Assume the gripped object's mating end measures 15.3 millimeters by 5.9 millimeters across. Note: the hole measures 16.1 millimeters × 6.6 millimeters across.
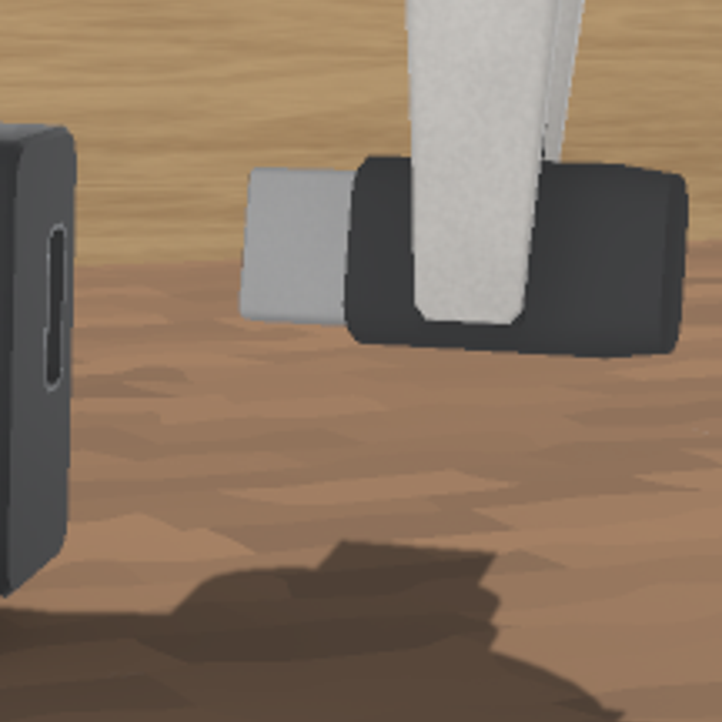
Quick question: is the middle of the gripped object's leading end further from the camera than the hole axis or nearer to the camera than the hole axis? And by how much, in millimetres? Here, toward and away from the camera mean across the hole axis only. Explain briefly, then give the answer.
Tip at (253,244), hole at (55,307)
Gap along the axis ≈ 20.4 mm
Pushed straight in, it lands at (56,234)
Its miss has a component of 2.2 px nearer to the camera
Scale that way ≈ 2.22 px/mm
Offset = 2.2 / 2.22 = 1.0 mm
=> nearer, 1.0 mm
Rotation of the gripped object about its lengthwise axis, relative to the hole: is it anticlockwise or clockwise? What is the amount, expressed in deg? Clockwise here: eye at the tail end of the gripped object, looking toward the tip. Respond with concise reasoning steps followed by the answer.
Across its tip, its midline runs from (247,319) to (259,168)
Matched to the hole, that would run from (253,319) to (253,168)
So it's rolled about 12° clockwise
=> clockwise, 12 degrees
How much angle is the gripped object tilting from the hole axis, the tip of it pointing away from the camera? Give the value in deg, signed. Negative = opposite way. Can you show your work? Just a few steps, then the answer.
If it were straight, the gripped object would be seen about 80° from end-on
It's seen about 69° from end-on
Its tail end leans 80 - 69 = 11° nearer to the camera, so its tip points further from the camera
=> +11
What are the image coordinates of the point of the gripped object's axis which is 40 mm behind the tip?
(647,262)
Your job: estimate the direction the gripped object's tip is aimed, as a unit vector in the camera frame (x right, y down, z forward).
[-0.89, -0.04, 0.46]
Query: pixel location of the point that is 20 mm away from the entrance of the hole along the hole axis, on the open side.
(247,318)
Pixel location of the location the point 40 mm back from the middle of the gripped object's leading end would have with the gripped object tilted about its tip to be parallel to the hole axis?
(659,264)
